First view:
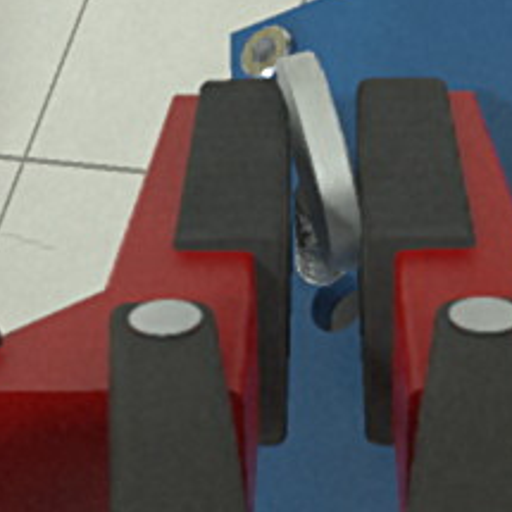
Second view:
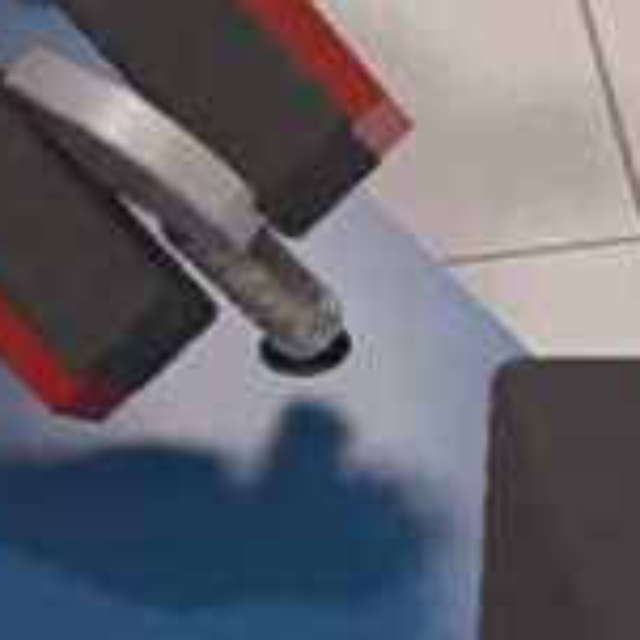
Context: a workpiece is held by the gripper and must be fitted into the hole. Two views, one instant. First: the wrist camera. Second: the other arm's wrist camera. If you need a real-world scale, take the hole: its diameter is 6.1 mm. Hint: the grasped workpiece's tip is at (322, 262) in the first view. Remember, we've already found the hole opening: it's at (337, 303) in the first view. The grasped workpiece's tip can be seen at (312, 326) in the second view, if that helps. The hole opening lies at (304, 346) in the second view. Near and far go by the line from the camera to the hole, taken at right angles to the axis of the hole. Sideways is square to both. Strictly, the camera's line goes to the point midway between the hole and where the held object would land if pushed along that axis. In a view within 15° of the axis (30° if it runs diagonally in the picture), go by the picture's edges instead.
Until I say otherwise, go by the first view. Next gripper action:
Tilt the workpiece's tail end 19° down in the image and 24° away from the camera, pivoting on its leading end. Shift the workpiece 2.3 mm down in the image and 1.4 mm toward the camera. Then slide it straight in.
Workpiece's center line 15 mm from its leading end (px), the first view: (321, 190)
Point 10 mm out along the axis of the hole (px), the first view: (282, 264)
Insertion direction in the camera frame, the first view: [0.52, 0.40, 0.76]
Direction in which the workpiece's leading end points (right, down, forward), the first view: [0.01, 0.44, 0.90]
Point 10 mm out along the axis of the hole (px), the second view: (294, 224)
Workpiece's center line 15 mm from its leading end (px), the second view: (182, 200)
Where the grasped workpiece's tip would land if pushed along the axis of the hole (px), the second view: (315, 372)
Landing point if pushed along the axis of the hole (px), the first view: (342, 277)
